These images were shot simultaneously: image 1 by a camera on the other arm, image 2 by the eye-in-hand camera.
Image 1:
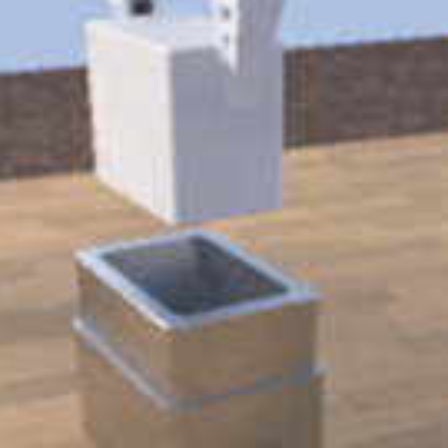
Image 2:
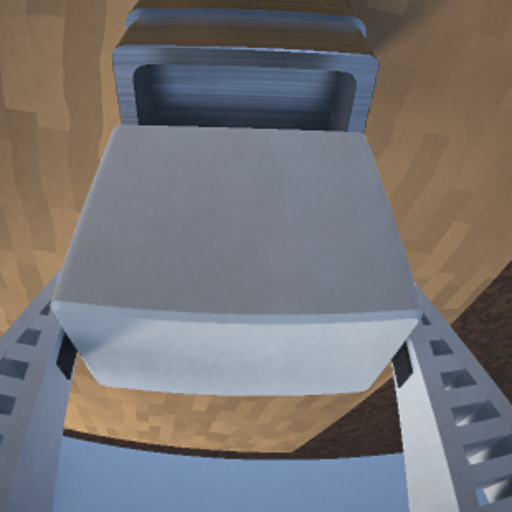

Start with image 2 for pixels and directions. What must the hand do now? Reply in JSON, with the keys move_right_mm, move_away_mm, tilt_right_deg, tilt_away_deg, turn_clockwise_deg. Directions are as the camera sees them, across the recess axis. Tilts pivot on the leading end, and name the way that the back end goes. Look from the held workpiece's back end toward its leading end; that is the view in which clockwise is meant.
{"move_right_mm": 1.1, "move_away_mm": 0.1, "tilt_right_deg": 0, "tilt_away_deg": 0, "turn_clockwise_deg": 0}

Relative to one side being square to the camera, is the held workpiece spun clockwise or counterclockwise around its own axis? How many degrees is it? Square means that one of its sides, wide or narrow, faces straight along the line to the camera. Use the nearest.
clockwise, 1 deg

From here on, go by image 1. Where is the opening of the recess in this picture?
(190, 272)

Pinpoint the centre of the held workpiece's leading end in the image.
(185, 193)

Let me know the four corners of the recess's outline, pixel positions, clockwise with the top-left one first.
(93, 254), (200, 234), (296, 292), (178, 318)

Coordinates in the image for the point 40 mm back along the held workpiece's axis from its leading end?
(180, 47)

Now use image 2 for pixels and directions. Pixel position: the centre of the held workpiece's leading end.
(238, 182)

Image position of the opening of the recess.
(243, 125)

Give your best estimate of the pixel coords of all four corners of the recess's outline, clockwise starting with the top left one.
(131, 64), (359, 72), (336, 177), (144, 171)

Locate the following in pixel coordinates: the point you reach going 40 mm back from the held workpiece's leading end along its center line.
(235, 341)

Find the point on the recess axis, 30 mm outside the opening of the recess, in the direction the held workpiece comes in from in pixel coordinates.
(242, 204)

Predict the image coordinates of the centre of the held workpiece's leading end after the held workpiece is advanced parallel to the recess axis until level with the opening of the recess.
(239, 125)

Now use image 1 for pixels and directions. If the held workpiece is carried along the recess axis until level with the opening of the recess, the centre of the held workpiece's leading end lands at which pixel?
(188, 271)
